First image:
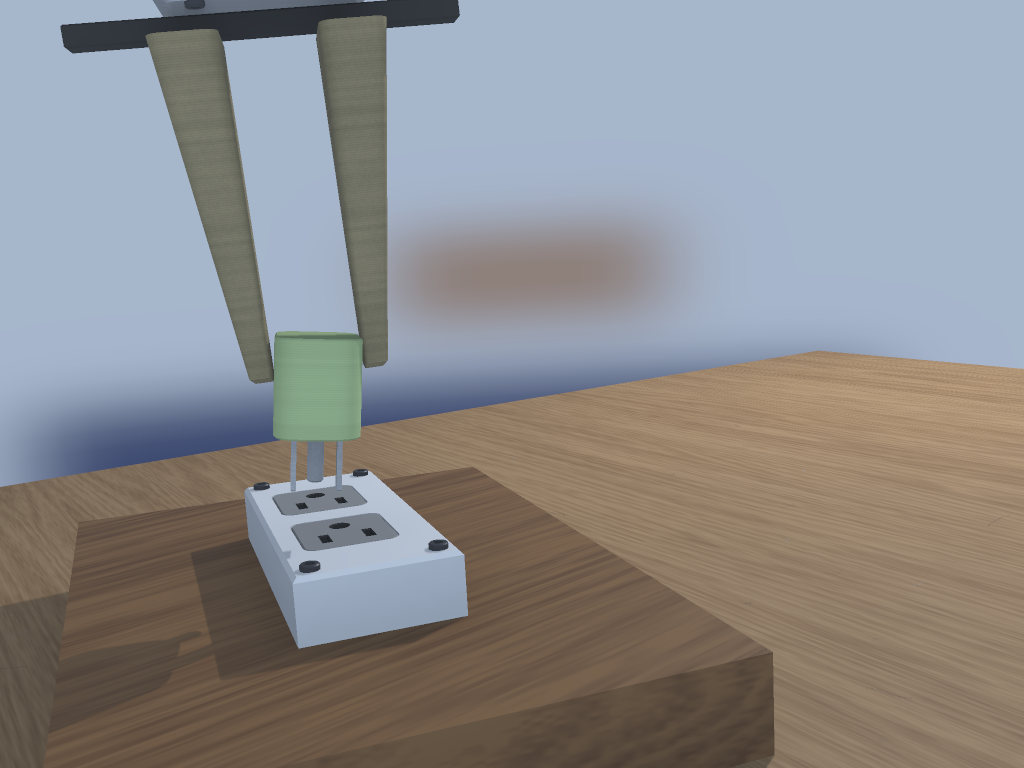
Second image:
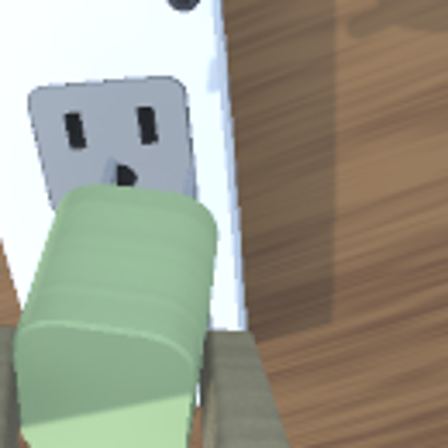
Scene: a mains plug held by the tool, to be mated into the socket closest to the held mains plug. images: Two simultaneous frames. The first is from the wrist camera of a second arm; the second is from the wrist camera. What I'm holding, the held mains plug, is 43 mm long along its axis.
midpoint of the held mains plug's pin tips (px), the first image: [315, 485]
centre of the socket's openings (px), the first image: [343, 530]
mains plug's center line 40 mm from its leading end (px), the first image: [318, 347]
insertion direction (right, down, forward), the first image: [0.05, 0.99, 0.15]
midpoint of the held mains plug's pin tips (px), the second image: [150, 200]
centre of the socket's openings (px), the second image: [115, 152]
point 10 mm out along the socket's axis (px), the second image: [110, 186]
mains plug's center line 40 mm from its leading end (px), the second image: [107, 387]
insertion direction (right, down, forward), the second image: [0.06, -0.73, 0.68]
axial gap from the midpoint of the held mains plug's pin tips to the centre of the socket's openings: 14.7 mm
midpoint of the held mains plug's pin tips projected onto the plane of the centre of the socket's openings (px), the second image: [154, 149]
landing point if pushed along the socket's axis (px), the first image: [319, 534]
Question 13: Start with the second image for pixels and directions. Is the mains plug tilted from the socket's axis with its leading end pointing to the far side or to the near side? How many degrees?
near side, 2 deg
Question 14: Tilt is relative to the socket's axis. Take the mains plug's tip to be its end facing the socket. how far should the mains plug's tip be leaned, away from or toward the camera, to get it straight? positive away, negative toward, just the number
+2°
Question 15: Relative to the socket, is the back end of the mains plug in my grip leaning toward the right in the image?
No
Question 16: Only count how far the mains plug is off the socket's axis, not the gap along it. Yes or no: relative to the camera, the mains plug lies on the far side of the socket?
No
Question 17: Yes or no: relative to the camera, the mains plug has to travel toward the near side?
No
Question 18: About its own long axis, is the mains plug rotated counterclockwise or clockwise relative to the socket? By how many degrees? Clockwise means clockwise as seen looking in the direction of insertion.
clockwise, 9 deg
